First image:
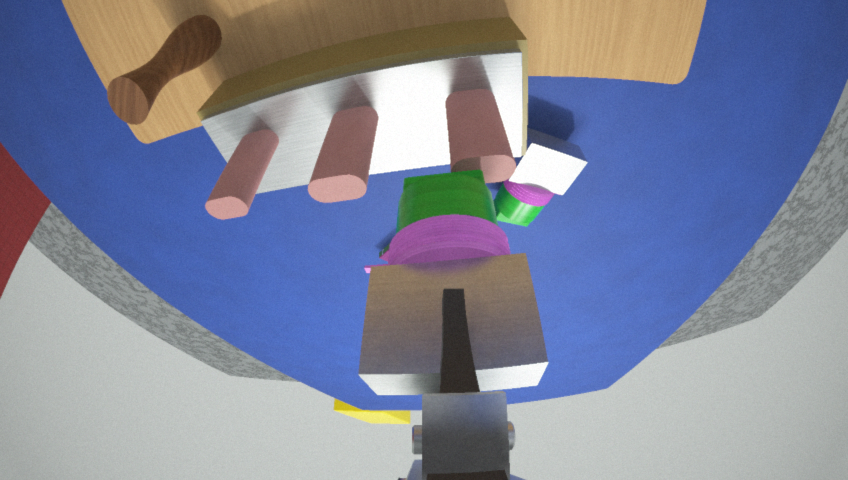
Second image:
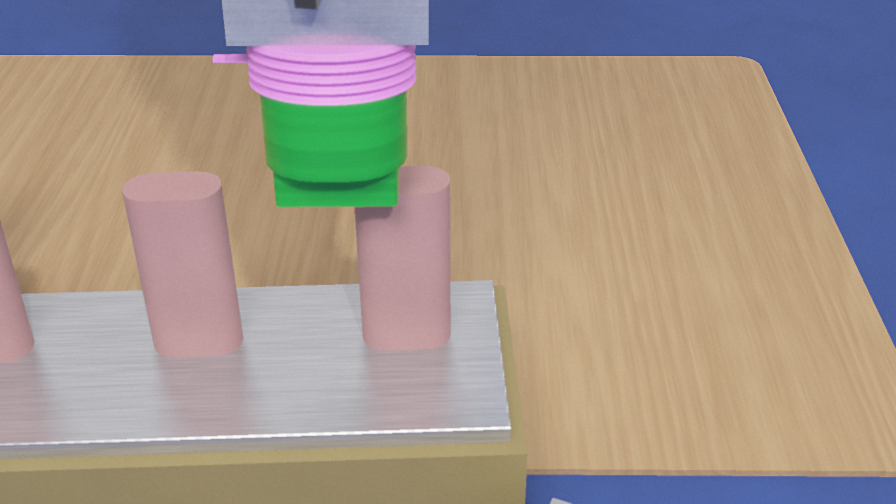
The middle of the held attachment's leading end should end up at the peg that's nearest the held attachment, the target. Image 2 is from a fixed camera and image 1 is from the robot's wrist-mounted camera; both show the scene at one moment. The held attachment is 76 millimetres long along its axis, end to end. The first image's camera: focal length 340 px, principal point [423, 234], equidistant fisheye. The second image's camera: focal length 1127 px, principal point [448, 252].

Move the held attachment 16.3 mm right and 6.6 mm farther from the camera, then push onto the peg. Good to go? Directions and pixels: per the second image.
Not yet. Tilt the held attachment's back end 5° closer to the camera, pivoting on its leading end. Then make that move, and slide it straight on.

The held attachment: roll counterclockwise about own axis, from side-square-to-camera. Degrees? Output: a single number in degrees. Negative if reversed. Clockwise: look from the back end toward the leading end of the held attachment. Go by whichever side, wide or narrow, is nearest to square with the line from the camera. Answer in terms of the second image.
-5

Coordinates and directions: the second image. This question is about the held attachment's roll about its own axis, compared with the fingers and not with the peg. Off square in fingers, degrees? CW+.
-9°

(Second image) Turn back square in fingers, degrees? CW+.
+9°
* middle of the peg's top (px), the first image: [483, 170]
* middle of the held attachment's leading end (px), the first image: [445, 191]
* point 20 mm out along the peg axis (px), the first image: [490, 208]
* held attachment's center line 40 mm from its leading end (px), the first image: [449, 273]
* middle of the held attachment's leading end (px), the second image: [339, 189]
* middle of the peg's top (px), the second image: [401, 180]
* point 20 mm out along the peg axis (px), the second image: [399, 112]
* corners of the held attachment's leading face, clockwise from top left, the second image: [283, 173], [399, 172], [398, 207], [274, 208]
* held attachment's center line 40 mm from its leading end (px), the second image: [331, 40]
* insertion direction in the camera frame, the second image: [0.01, 0.81, 0.58]
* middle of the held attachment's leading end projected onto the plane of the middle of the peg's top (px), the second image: [339, 196]
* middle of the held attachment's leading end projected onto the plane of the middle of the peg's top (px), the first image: [445, 188]

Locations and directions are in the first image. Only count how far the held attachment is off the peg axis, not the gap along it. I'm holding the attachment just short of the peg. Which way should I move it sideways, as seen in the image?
Right.

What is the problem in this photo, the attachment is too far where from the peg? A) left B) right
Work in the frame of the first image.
A
